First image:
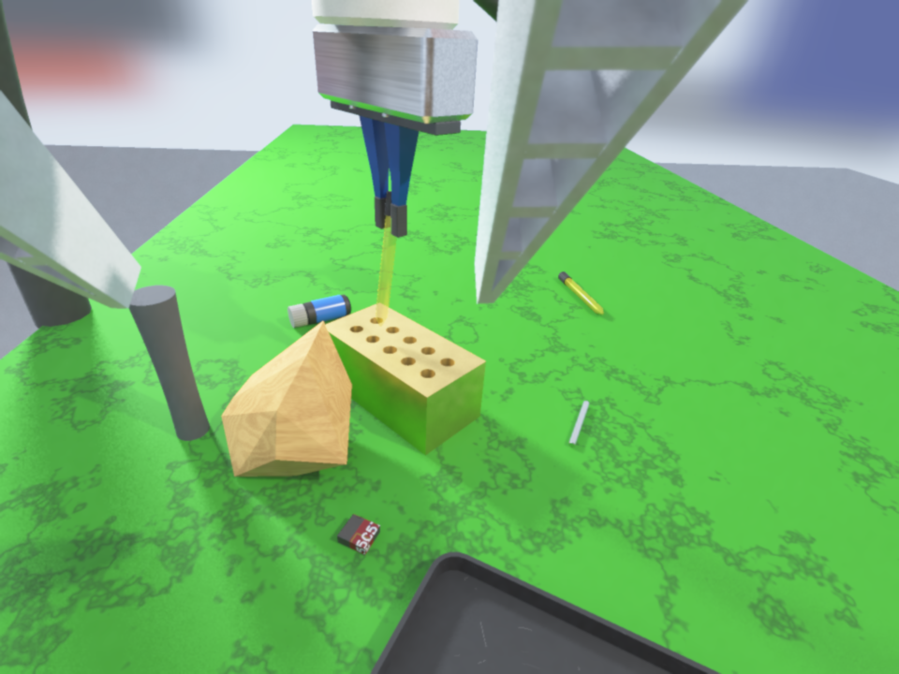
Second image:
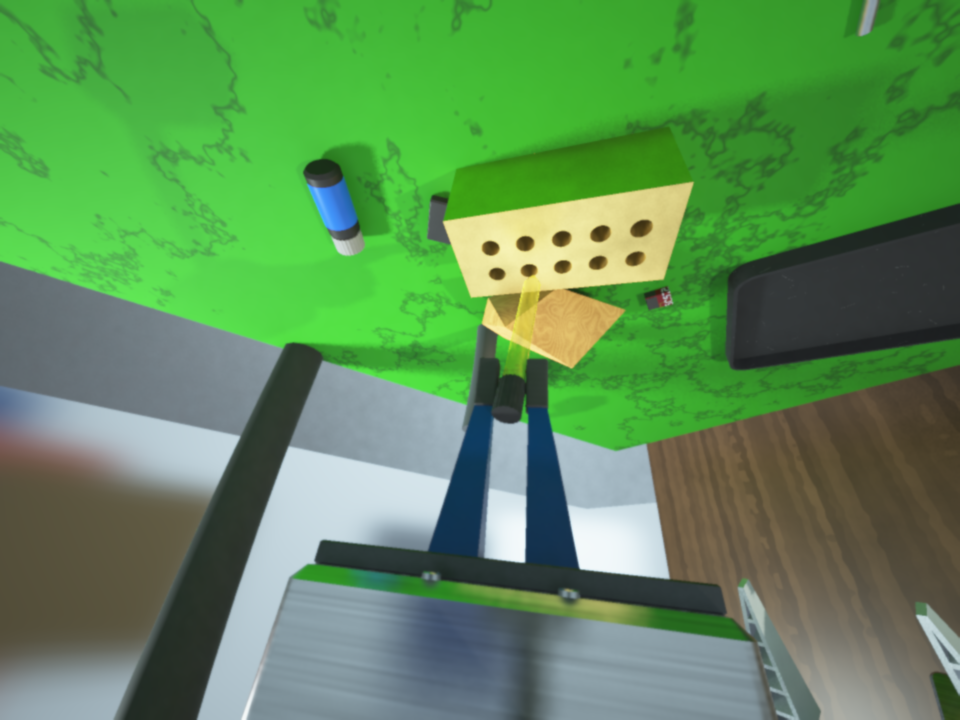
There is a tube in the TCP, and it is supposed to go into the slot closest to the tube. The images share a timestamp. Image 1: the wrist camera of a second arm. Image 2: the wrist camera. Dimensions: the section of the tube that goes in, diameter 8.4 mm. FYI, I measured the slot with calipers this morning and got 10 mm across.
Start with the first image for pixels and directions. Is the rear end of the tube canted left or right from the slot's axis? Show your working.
Tip at (380, 325)
50 mm back along its center line: (388, 254)
If it were straight, that would be at (378, 258)
The difference has a component of 10.7 px right
At about 1.56 px/mm, that's 10.7 / 1.56 = 6.9 mm
Its rear end leans asin(6.9 / 50) = 8° that way, so its tip points left
=> right

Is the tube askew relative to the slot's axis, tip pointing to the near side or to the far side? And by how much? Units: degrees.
near side, 11 degrees

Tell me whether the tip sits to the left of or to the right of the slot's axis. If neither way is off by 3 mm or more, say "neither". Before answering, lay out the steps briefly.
Tip at (380, 325), slot at (372, 339)
Gap along the axis ≈ 10.3 mm
Pushed straight in, it lands at (380, 338)
Its miss has a component of 8.0 px right
Scale that way ≈ 1.44 px/mm
Offset = 8.0 / 1.44 = 5.6 mm
=> right

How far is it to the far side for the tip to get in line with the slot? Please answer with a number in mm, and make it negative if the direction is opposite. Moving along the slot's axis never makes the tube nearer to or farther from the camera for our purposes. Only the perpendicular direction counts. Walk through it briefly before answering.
The first image: tip at (380, 325), slot at (372, 339)
The second image: tip at (533, 277), slot at (529, 270)
Let g be the gap along the axis, d the offset away from the first image's camera, and s the offset to the right in the first image
s ≈ 5.6 mm
In the first image it looks 8.9 mm out along the axis: 0.84 g + 0.54 d - 0.01 s = 8.9
In the second image it looks 2.5 mm across the axis (right is positive): -0.86 d + 0.51 s = 2.5
Solving: g = 10.4 mm, d = 0.4 mm
=> -0.4
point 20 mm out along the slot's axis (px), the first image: (371, 314)
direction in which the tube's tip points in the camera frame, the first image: [-0.15, 0.93, 0.33]
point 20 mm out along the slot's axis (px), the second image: (528, 297)
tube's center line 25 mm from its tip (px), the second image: (528, 304)
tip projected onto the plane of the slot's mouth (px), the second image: (533, 263)

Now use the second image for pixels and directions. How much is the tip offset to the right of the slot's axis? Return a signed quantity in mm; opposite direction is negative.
2.5

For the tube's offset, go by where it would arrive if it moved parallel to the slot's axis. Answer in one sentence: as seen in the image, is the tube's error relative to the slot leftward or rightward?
Its error is rightward.

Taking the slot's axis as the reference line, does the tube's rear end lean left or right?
left

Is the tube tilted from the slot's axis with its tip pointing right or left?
right

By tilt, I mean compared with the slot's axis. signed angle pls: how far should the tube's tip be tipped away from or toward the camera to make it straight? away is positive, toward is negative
-13°
